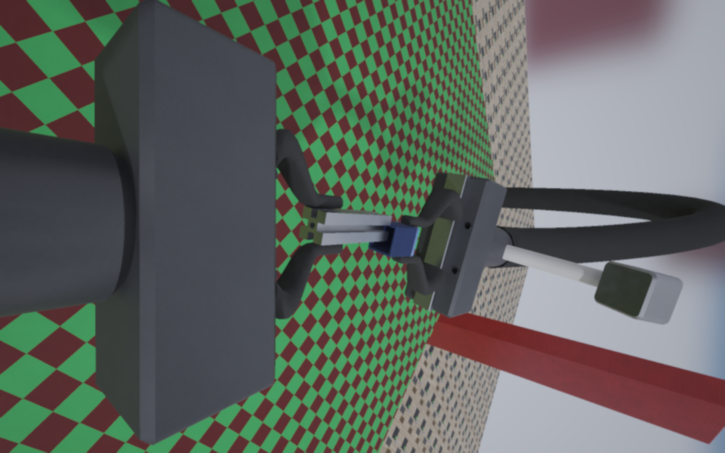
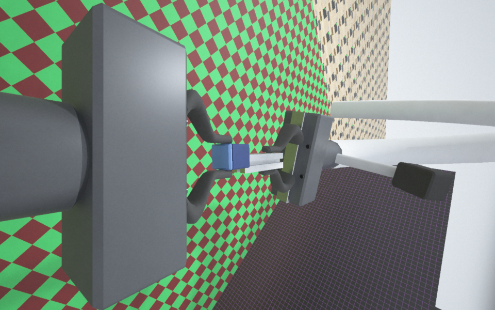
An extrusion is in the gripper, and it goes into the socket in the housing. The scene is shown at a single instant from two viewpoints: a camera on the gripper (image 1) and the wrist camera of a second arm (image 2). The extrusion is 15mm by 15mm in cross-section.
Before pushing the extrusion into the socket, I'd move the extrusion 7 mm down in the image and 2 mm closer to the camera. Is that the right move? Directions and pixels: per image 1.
No. Swing the extrusion's rear end 2° up in the image and 7° farther from the camera, pivoting on its tip. Then make that move, and guide it straight in.

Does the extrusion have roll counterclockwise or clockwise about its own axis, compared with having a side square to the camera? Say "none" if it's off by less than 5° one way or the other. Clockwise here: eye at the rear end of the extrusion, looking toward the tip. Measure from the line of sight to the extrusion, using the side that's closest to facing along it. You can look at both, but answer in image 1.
Clockwise

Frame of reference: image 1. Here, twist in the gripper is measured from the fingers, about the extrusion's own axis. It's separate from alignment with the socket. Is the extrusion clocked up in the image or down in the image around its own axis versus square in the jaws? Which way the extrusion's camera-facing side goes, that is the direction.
Down
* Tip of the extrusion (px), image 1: (378, 225)
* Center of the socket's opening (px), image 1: (381, 237)
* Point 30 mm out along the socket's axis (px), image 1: (346, 236)
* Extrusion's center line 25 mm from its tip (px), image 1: (353, 225)
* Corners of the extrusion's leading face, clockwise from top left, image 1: (371, 211), (392, 216), (386, 240), (366, 234)
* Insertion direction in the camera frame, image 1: [0.71, 0.04, 0.71]
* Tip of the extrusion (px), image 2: (238, 163)
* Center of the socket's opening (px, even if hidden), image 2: (240, 155)
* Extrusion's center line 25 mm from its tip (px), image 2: (257, 161)
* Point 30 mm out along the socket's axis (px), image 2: (259, 154)
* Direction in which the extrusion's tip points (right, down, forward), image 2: [-0.71, 0.05, -0.71]
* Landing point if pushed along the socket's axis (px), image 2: (237, 164)
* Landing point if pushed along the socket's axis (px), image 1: (380, 225)

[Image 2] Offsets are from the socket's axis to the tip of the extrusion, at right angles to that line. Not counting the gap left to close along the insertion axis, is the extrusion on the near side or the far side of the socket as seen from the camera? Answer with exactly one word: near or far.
far

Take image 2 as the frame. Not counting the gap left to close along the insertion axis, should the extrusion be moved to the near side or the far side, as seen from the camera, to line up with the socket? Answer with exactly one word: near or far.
near

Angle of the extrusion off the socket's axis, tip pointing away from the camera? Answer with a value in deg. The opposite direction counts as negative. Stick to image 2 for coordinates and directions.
7

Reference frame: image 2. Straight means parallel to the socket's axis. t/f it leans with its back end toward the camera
true

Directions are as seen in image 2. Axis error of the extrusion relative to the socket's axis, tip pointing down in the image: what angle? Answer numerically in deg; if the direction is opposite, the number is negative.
0
